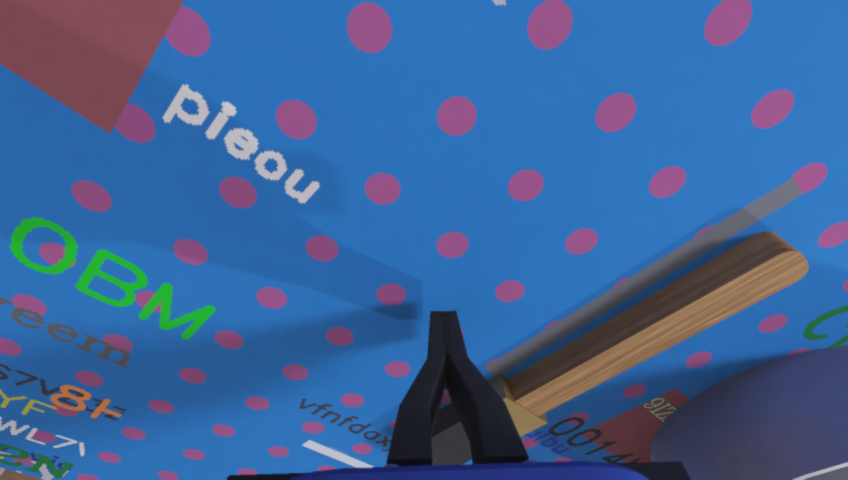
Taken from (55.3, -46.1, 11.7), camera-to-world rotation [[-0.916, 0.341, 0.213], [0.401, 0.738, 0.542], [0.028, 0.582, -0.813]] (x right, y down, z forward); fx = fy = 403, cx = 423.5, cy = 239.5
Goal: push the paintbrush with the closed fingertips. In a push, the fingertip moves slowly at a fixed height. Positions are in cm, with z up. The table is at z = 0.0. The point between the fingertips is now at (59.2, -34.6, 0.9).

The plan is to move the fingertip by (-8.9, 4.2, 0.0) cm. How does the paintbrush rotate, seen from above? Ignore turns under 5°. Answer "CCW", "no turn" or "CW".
CW
